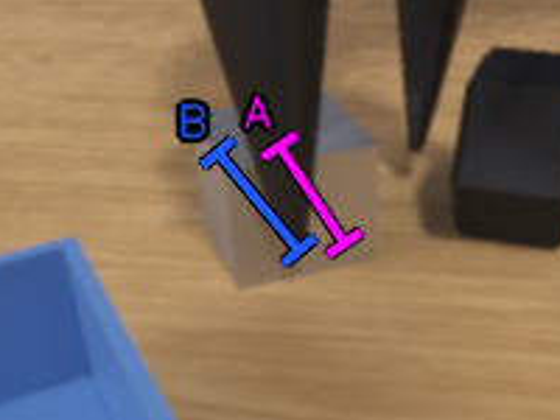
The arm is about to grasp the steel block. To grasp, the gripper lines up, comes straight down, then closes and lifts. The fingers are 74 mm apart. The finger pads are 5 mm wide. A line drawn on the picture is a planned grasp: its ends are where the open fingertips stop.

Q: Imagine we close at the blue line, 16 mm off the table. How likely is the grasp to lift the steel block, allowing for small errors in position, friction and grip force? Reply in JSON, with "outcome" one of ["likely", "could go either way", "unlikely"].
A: {"outcome": "likely"}
